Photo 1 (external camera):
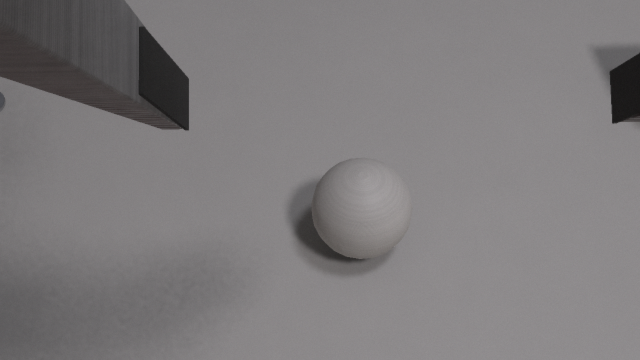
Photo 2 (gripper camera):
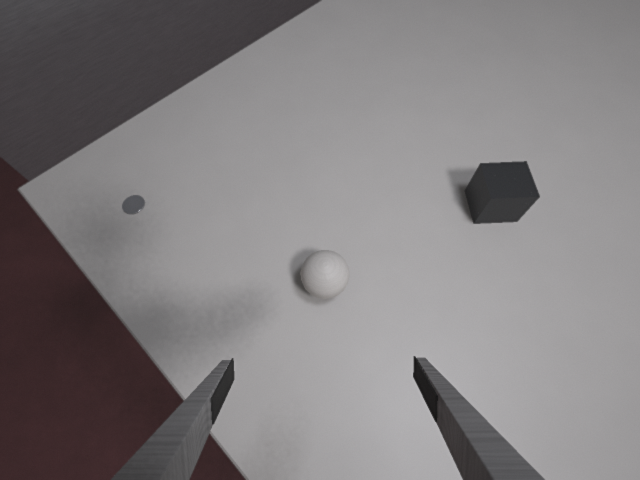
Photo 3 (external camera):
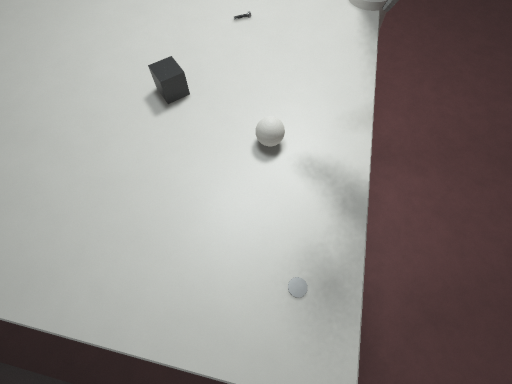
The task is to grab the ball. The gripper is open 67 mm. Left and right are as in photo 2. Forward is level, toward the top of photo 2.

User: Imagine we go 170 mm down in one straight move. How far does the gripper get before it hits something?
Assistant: All the way
